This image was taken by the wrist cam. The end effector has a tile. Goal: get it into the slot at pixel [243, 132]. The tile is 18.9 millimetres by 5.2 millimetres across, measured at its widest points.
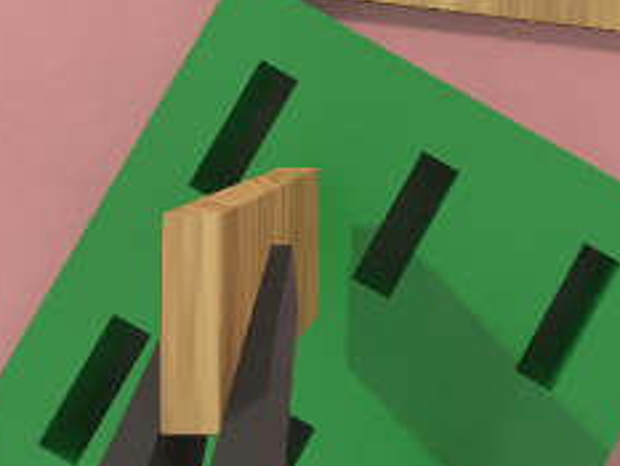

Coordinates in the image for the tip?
(298, 241)
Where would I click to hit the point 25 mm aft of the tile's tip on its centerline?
(267, 265)
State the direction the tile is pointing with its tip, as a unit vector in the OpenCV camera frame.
[0.00, 0.06, 1.00]
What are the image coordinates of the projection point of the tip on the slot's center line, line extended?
(233, 133)
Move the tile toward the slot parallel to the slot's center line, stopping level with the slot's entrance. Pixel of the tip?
(305, 236)
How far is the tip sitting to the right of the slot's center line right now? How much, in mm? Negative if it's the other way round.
8.6
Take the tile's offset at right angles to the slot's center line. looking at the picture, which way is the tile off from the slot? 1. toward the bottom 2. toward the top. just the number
1
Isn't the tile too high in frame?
No
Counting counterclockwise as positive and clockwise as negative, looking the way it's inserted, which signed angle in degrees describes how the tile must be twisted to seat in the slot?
-29°
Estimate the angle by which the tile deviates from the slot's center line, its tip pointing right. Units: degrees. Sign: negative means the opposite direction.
3
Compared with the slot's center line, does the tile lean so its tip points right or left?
Right
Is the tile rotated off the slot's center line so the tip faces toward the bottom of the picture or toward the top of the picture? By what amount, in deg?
2 degrees up
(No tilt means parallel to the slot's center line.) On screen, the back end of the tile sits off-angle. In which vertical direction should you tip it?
Up
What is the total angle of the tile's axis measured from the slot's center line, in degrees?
3
